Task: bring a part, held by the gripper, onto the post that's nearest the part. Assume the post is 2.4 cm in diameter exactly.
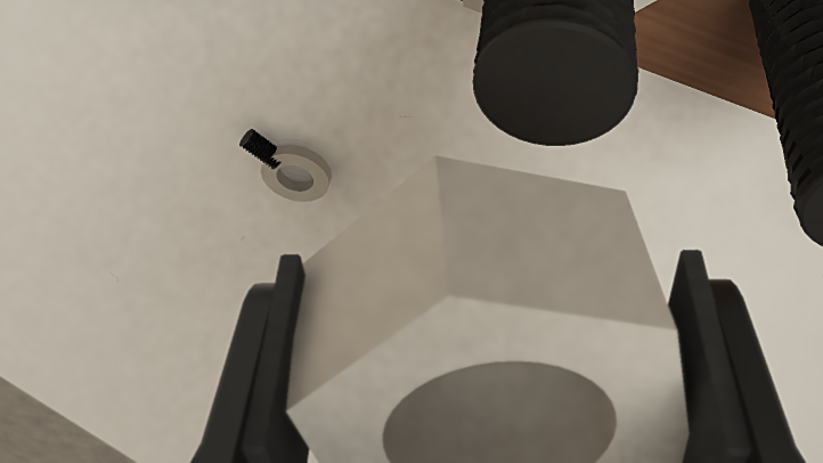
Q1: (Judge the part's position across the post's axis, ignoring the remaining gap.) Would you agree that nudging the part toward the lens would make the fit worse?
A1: No

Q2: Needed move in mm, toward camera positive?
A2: 7.6 mm

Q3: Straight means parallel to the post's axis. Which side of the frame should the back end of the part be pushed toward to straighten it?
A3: Left

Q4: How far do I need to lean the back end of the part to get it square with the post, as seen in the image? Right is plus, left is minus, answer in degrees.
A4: -11°

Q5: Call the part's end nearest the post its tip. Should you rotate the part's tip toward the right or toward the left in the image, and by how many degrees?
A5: Toward the right, 11°

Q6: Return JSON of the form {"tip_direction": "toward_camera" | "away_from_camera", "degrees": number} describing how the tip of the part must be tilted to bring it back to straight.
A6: {"tip_direction": "toward_camera", "degrees": 8}

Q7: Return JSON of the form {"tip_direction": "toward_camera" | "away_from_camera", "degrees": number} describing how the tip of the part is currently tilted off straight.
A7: {"tip_direction": "away_from_camera", "degrees": 8}

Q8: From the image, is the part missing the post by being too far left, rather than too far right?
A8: Yes
